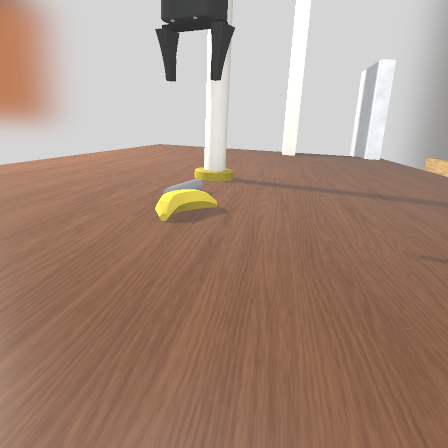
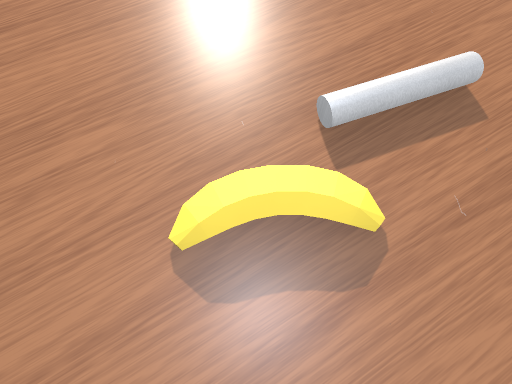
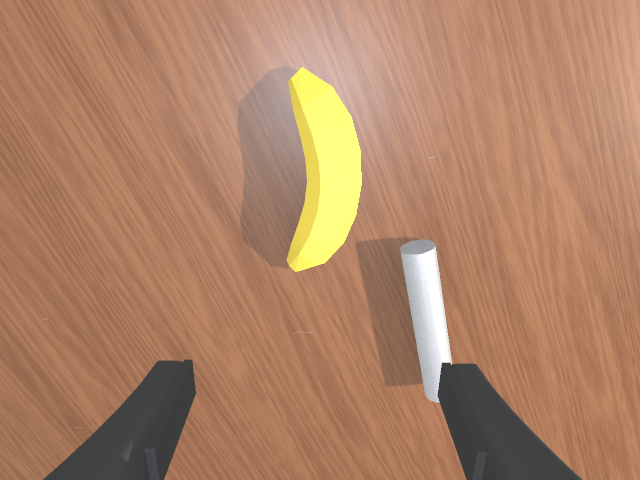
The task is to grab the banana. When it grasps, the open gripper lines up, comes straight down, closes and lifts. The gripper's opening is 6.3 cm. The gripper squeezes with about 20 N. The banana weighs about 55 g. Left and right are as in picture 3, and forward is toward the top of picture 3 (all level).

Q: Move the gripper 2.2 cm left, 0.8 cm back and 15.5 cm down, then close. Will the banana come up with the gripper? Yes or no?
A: No
